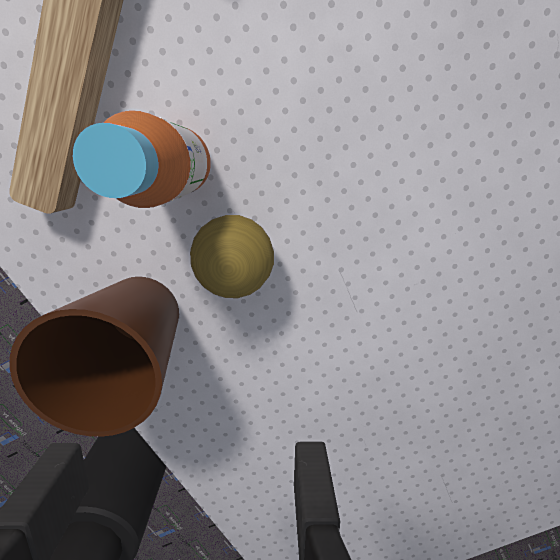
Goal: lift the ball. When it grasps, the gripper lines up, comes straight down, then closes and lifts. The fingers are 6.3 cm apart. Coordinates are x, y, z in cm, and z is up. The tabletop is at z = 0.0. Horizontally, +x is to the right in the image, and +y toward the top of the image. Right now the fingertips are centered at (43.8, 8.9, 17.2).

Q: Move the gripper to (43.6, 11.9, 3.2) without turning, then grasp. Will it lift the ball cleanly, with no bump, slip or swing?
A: Yes.

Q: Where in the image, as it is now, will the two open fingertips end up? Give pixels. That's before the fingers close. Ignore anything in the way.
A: (182, 254) and (279, 255)

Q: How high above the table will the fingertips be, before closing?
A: 3.2 cm

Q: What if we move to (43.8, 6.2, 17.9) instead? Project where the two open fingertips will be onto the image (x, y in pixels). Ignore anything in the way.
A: (89, 557) and (294, 554)

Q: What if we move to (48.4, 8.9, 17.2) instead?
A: (239, 462) and (443, 460)

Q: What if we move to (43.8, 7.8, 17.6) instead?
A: (86, 507) and (297, 505)

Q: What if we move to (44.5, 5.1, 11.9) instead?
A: (170, 437) and (301, 436)
